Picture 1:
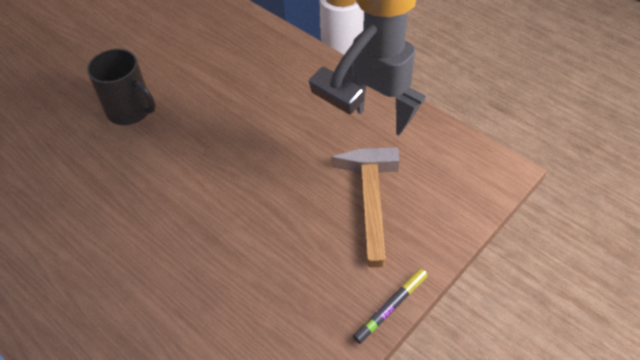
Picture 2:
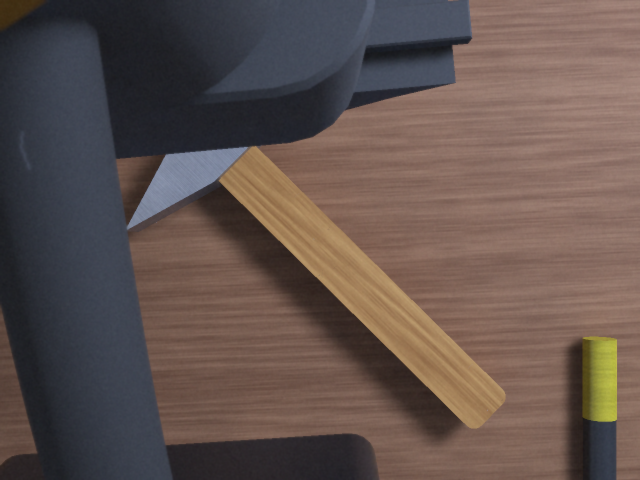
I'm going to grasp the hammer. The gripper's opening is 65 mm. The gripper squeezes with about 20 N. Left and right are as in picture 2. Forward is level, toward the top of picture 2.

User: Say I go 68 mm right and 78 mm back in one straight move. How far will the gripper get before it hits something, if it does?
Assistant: All the way
